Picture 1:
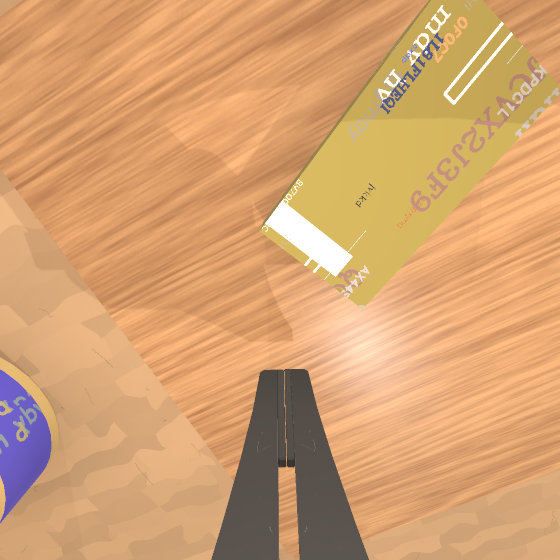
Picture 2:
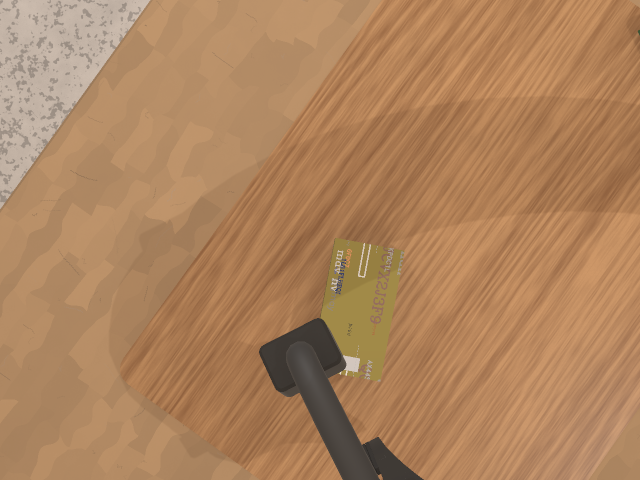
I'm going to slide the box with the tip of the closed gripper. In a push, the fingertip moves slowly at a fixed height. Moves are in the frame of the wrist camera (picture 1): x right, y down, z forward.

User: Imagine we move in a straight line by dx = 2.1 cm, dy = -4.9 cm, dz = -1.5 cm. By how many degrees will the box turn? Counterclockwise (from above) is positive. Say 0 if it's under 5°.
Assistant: 0

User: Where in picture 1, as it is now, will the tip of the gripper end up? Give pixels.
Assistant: (345, 245)

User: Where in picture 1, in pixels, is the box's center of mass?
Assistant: (384, 167)
